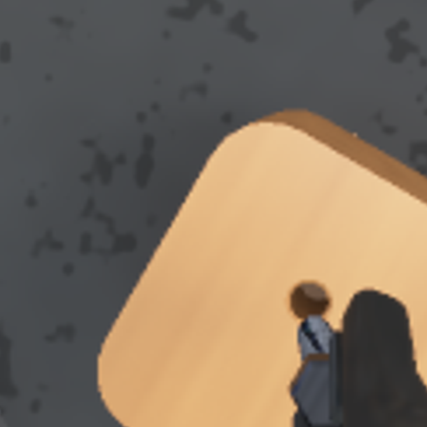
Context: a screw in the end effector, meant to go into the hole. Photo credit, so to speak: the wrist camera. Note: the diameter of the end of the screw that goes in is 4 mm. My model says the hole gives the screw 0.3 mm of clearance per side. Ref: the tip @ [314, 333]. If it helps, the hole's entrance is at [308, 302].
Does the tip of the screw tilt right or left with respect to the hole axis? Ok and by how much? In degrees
Left, 6.0°
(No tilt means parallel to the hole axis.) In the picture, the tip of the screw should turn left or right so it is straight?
right
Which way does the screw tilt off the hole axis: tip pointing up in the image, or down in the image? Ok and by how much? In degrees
Up, 1.1°
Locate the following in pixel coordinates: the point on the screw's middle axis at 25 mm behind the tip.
[326, 382]
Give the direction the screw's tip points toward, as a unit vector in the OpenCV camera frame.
[0.03, 0.00, 1.00]
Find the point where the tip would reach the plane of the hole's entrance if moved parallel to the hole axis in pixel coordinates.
[323, 310]
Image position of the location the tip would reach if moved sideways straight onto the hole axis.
[298, 325]
